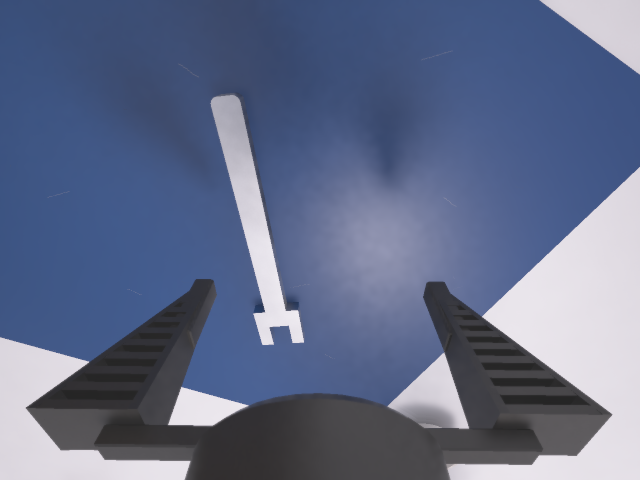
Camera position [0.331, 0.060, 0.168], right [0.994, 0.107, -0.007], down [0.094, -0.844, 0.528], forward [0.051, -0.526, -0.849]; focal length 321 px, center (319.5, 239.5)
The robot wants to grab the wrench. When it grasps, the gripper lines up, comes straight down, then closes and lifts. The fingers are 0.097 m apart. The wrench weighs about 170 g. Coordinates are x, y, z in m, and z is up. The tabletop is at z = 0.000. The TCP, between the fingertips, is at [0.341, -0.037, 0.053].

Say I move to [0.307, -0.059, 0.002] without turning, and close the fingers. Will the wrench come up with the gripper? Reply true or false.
true

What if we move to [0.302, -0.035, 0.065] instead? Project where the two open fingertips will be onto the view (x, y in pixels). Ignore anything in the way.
[115, 292] and [343, 294]

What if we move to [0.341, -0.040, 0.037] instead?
[225, 271] and [414, 273]

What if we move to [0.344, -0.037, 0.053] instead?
[223, 288] and [431, 290]

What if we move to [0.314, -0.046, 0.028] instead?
[180, 265] and [359, 267]
